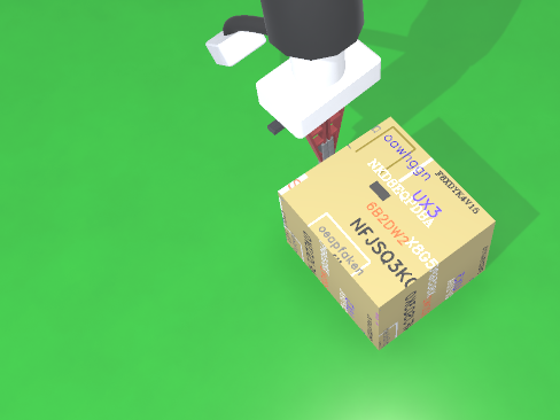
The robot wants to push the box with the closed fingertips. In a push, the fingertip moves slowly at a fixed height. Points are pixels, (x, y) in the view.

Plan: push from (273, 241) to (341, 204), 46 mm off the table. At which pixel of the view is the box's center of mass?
(384, 232)

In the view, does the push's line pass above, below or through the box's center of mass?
Above it

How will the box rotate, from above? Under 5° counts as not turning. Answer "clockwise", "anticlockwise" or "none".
clockwise
